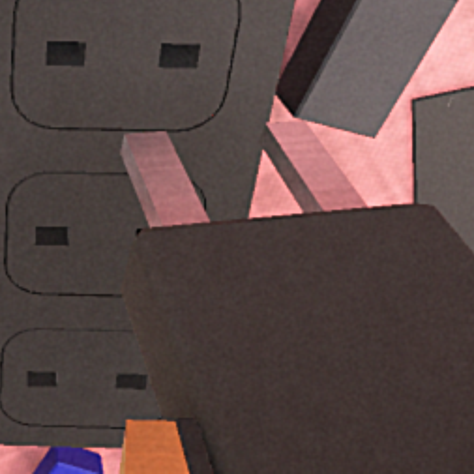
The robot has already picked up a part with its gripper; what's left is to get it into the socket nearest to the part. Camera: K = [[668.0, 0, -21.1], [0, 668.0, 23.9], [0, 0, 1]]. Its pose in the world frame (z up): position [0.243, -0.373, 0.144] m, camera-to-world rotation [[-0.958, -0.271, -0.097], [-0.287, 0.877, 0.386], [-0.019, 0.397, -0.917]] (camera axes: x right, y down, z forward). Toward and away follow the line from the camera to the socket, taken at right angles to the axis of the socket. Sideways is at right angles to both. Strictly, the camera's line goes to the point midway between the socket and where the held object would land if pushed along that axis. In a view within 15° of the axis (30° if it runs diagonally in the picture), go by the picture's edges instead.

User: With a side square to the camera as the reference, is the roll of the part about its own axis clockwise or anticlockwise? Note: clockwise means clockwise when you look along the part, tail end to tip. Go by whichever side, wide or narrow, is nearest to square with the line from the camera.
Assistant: clockwise

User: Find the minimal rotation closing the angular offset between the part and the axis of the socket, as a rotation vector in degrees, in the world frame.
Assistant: [10, 12, 0]

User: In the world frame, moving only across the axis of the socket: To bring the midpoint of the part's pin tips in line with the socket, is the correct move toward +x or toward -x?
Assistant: +x

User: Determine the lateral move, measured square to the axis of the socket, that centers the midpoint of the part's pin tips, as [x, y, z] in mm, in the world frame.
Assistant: [7.2, 3.8, 0.0]

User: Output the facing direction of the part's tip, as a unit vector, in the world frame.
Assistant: [0.20, -0.17, -0.96]

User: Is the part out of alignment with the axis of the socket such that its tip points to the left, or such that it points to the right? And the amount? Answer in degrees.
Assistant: 1° left

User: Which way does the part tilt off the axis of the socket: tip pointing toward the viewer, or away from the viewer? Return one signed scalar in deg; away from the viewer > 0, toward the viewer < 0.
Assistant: -15

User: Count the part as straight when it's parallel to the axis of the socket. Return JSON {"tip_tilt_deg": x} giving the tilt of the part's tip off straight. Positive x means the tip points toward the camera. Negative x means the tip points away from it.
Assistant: {"tip_tilt_deg": 15}

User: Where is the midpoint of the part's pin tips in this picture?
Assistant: x=211, y=134

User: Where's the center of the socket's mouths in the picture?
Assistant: x=122, y=54

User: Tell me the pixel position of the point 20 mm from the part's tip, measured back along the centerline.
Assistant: x=275, y=246

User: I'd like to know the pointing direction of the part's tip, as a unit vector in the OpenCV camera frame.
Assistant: [-0.13, -0.59, 0.80]

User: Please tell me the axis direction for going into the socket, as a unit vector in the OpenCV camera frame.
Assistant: [0.02, -0.40, 0.92]

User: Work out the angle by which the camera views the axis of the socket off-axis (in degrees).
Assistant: 28

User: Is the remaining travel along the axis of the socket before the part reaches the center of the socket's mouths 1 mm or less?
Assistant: no

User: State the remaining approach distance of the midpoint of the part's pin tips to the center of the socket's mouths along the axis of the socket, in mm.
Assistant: 30 mm

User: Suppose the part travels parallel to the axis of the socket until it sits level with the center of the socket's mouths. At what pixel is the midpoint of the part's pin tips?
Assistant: x=164, y=48
